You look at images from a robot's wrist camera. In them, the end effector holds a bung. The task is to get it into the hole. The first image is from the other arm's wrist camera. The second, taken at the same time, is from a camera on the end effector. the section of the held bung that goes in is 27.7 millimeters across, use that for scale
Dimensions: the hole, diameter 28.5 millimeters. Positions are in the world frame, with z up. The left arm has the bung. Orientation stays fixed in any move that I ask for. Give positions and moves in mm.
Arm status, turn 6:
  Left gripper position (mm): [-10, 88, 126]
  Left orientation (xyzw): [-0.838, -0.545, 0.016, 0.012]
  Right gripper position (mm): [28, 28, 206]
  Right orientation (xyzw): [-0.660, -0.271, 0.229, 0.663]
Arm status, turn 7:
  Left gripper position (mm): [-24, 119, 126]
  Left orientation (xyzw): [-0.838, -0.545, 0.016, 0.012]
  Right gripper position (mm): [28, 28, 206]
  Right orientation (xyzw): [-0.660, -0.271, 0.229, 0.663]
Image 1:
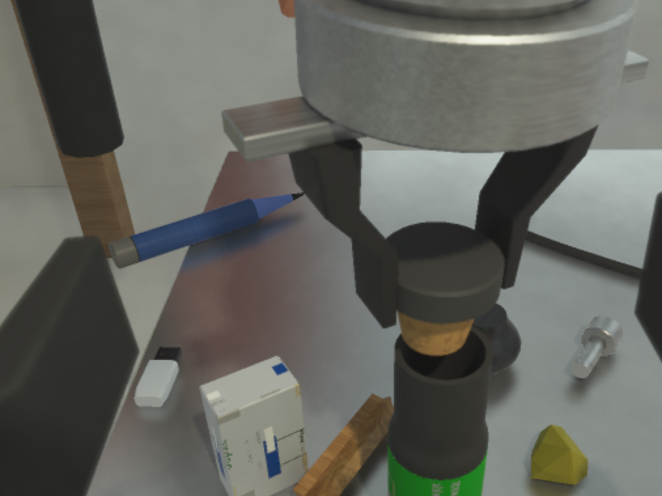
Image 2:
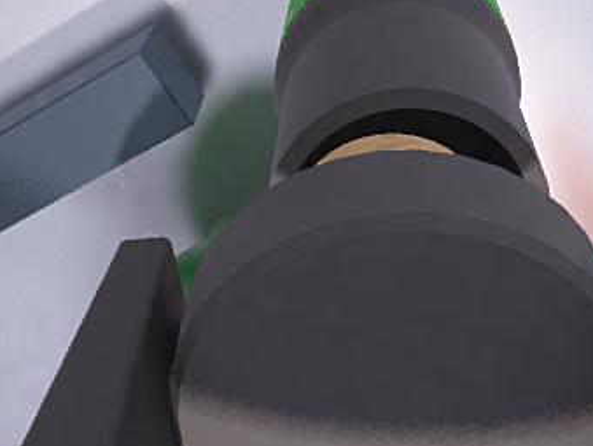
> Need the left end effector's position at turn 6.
[-10, 88, 126]
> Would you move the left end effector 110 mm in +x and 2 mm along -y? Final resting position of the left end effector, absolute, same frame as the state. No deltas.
[86, 117, 126]
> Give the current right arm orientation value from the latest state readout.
[-0.660, -0.271, 0.229, 0.663]
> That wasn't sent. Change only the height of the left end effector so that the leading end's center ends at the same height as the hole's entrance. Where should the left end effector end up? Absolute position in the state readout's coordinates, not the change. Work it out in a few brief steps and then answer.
Now at [-24, 119, 126]
Move by [0, 0, -6]
x: -24 + 0 = -24
y: 119 + 0 = 119
z: 126 - 6 = 120
So: [-24, 119, 120]
